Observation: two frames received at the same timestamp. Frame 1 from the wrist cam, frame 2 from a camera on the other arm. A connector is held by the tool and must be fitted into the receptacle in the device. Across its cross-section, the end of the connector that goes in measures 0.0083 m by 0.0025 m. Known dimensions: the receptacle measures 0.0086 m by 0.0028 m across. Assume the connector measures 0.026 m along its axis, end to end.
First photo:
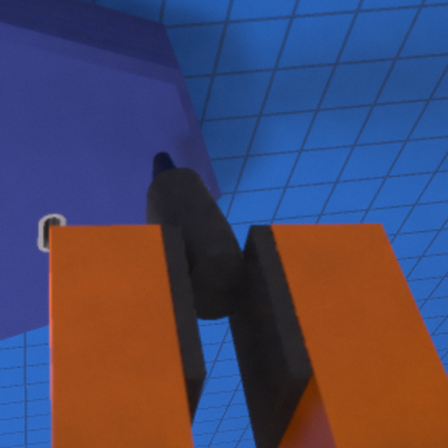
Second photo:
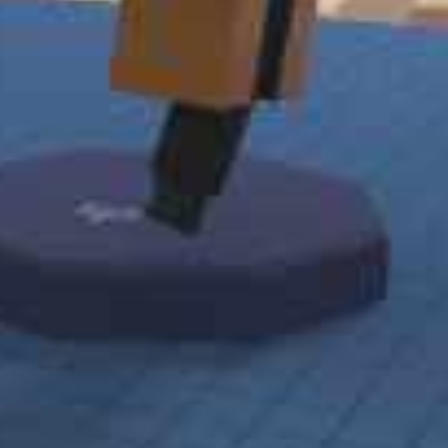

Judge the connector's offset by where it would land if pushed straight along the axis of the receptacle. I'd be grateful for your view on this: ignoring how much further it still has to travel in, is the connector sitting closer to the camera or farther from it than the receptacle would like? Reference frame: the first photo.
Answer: closer
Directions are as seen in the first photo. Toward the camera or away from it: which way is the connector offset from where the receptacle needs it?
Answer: Toward
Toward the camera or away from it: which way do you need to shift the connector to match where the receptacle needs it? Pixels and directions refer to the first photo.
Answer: Away
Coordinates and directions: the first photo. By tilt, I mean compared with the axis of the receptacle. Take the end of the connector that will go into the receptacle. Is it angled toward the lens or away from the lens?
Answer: Away from the lens
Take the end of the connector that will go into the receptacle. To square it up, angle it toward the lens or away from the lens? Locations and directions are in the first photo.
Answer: Toward the lens
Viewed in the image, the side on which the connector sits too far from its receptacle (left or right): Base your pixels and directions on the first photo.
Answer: Right
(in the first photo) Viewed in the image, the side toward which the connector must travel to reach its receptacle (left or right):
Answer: Left
